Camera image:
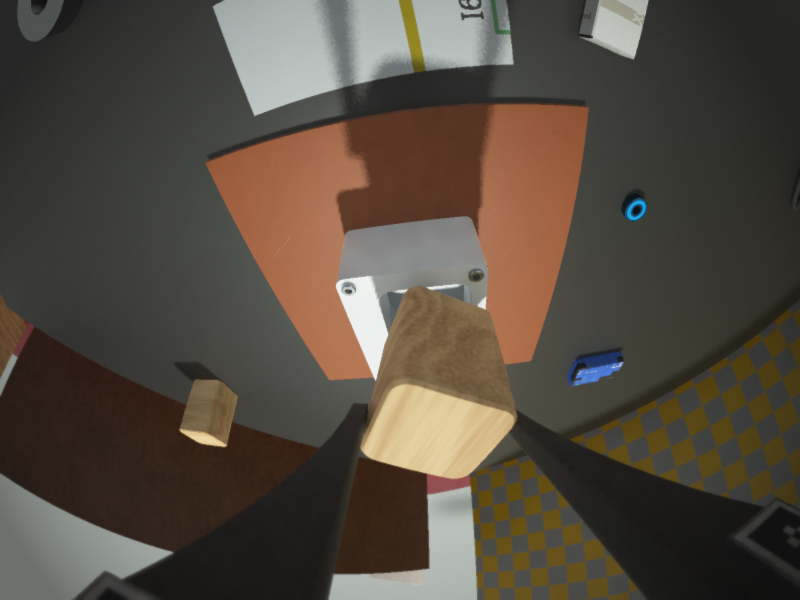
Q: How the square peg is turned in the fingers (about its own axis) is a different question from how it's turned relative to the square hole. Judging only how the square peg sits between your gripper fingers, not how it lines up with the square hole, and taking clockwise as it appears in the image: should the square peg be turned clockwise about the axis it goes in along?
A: No

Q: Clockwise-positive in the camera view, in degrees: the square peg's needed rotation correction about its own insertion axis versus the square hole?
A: -26°

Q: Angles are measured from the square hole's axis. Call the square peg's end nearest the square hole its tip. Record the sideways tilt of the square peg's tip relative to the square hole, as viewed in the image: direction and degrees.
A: Right, 3°

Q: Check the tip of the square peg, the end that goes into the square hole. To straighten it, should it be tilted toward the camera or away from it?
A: Toward the camera

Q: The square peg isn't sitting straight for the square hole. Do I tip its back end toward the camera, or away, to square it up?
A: Away

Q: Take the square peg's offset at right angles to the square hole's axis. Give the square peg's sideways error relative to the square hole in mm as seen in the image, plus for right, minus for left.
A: +3.3 mm

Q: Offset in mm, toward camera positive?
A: 1.3 mm

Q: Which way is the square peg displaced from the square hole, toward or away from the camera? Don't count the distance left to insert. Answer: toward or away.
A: toward

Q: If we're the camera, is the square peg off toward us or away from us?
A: toward us
